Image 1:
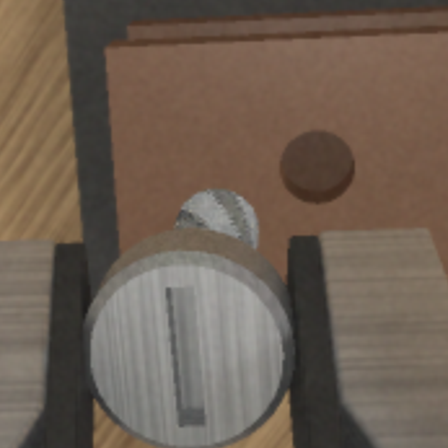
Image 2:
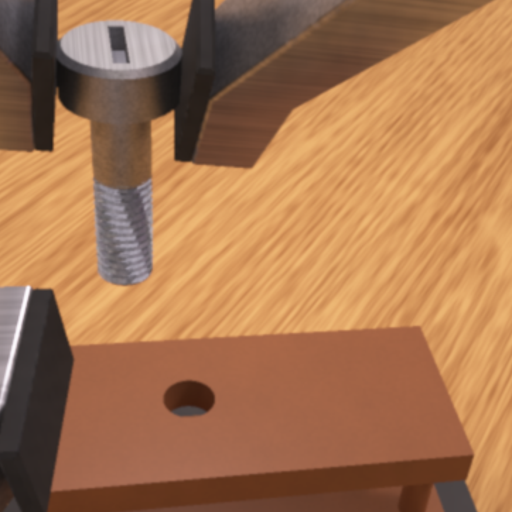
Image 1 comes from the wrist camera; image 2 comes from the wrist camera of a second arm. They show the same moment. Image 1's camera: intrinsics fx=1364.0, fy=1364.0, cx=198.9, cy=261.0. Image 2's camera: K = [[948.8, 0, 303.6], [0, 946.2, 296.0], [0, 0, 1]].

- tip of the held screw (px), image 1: [217, 227]
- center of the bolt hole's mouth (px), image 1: [317, 167]
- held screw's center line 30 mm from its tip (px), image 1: [191, 334]
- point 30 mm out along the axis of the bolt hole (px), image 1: [319, 239]
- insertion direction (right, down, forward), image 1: [0.08, -0.29, 0.96]
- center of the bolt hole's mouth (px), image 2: [189, 398]
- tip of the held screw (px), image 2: [125, 270]
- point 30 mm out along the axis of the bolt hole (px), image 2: [193, 252]
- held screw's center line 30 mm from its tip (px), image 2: [119, 80]
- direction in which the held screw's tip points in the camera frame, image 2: [-0.09, 0.77, 0.63]
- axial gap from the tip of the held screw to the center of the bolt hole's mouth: 27 mm
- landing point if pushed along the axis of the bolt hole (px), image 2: [129, 399]
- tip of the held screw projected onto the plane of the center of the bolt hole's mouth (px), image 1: [232, 165]
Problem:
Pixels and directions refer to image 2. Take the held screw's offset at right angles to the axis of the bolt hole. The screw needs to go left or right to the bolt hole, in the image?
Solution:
Right
